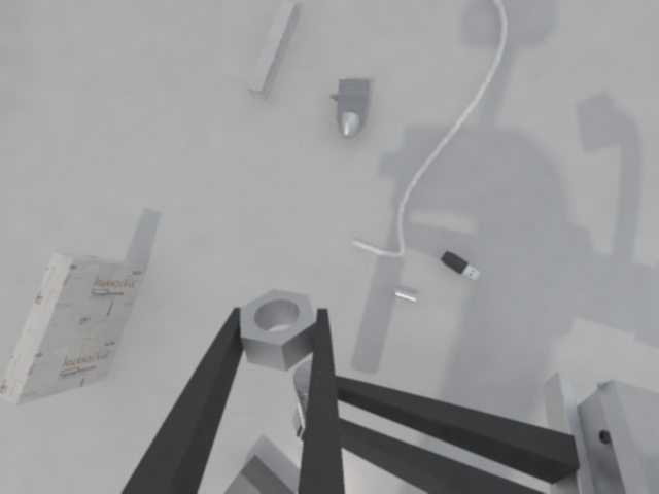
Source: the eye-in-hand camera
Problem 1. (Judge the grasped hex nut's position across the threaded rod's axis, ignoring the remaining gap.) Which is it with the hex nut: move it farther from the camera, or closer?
Move it closer to the camera, 4 mm.
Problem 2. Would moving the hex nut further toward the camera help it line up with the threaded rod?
Yes
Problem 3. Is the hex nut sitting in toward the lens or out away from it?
out
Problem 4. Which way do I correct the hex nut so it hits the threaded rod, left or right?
right
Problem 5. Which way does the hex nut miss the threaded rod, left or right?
left
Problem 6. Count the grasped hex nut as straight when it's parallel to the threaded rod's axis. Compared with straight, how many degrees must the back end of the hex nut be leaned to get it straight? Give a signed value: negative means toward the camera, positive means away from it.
-7°
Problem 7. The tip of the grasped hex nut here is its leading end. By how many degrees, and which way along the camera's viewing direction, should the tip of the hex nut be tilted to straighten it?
7° away from the camera
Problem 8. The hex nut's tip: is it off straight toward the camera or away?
Toward, by 7°.
